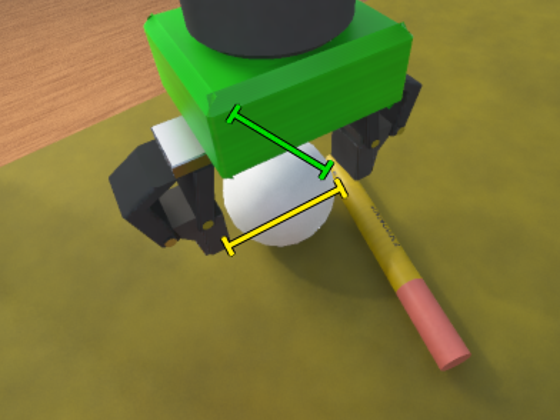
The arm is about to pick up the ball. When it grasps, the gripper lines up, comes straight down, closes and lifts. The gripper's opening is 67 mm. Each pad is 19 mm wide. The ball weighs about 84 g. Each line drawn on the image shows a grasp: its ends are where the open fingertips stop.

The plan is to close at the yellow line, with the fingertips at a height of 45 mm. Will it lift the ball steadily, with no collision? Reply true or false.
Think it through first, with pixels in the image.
Open fingertips: [227, 246] and [340, 188]
Way in: clear.
The fingers overlap it by 14 mm from their tips.
They meet a corner or a slope.
That's too steep for friction to hold.
Answer: false
